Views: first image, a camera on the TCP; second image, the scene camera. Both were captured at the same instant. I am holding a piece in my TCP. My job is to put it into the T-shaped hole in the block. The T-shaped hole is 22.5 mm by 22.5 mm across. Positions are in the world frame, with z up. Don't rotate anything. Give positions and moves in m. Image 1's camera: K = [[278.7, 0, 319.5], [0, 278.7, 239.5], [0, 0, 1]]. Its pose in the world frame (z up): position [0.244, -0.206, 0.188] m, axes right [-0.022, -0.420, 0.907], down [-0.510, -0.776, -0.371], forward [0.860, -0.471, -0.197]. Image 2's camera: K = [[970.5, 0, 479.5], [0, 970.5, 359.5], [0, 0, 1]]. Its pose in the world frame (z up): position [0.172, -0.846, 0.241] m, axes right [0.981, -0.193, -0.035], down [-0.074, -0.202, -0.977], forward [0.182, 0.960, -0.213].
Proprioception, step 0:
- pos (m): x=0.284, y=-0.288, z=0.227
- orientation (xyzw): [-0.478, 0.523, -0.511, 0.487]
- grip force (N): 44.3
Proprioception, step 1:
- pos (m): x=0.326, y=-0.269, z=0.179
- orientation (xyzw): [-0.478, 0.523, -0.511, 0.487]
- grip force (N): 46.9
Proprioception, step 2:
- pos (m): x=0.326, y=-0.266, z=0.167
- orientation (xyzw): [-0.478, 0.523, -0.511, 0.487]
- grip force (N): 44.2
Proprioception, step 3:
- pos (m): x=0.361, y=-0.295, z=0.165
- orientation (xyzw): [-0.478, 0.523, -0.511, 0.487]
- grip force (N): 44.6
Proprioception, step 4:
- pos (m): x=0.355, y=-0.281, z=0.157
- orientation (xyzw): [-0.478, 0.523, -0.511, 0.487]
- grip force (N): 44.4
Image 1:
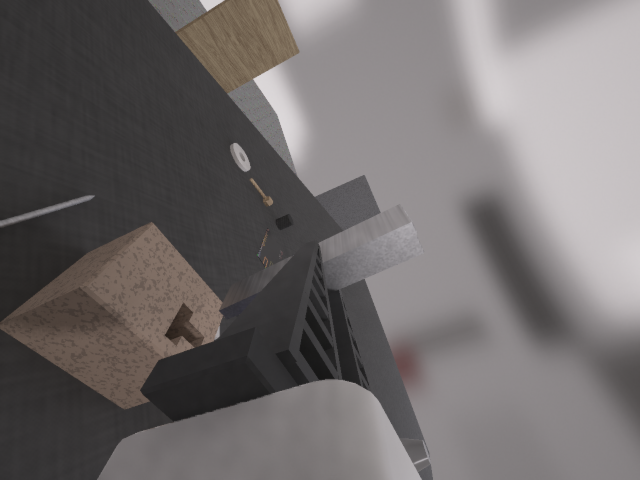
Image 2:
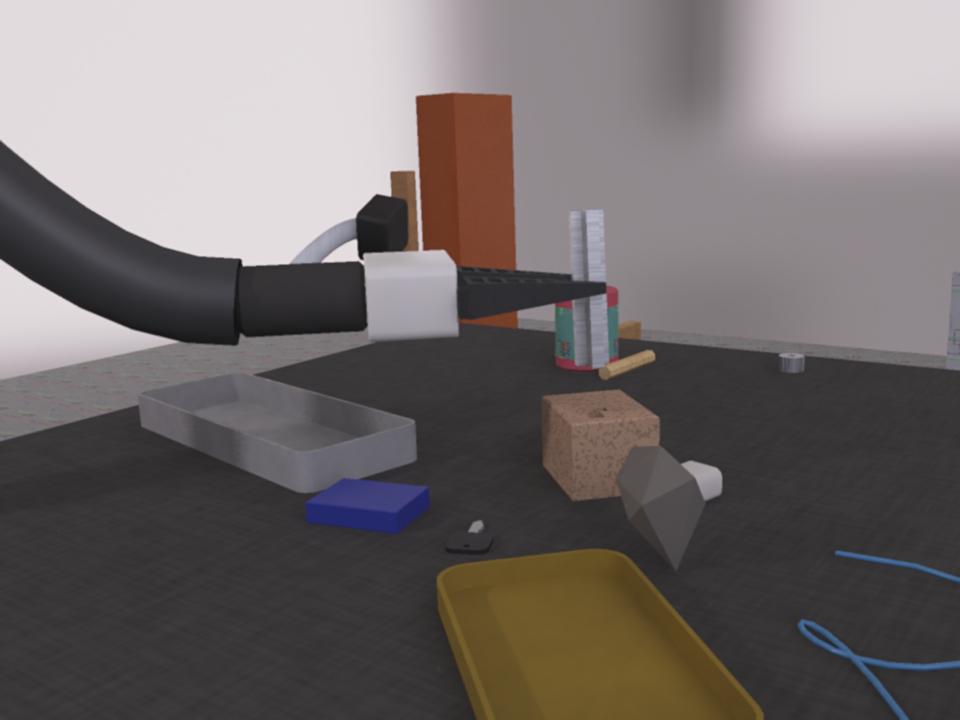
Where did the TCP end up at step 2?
x=0.326, y=-0.266, z=0.167
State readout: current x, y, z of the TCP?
x=0.355, y=-0.281, z=0.157
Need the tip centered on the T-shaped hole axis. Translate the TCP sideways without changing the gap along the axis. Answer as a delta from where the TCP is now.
x=-0.002, y=0.000, z=0.000
